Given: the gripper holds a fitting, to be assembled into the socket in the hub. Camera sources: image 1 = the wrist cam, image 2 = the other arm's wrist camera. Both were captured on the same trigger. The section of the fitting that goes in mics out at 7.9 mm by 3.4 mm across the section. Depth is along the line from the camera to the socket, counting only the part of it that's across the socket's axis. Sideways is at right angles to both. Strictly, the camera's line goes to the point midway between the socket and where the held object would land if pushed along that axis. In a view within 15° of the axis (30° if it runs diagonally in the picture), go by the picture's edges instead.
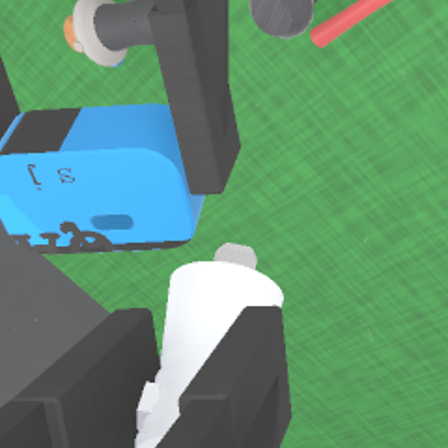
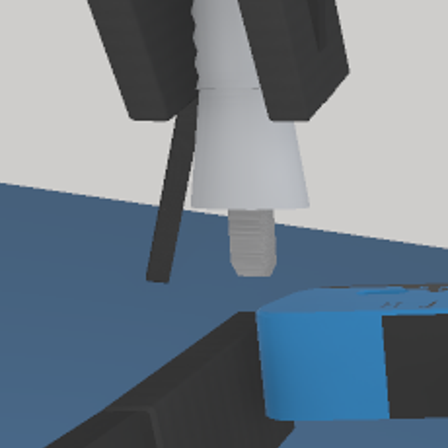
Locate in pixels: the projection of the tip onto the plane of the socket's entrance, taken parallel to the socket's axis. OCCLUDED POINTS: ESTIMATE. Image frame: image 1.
[240, 241]

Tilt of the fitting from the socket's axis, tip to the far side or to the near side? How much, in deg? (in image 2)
0 deg

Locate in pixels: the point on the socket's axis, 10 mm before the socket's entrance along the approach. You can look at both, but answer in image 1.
[98, 257]

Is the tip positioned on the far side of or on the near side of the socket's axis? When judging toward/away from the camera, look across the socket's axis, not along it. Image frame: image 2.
Far side

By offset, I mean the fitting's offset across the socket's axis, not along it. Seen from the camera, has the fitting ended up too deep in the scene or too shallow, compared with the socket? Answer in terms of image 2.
Too deep

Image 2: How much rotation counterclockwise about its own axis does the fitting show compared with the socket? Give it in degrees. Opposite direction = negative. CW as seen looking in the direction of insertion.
-16

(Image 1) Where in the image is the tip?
[238, 249]

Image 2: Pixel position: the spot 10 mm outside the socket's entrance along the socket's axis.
[377, 230]

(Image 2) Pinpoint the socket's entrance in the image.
[382, 292]

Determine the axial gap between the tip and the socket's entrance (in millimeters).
2.4 mm

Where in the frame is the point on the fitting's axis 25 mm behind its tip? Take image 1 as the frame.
[212, 344]

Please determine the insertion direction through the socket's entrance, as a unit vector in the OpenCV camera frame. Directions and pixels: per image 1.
[-0.01, -0.69, 0.72]

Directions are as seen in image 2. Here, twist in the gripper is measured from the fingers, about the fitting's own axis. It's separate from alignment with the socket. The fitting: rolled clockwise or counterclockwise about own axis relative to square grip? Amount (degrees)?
Clockwise, 16 deg

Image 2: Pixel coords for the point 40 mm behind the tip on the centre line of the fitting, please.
[240, 31]

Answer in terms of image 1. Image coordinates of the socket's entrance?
[112, 223]

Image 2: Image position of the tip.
[254, 275]

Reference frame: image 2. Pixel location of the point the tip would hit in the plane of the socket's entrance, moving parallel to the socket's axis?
[255, 289]
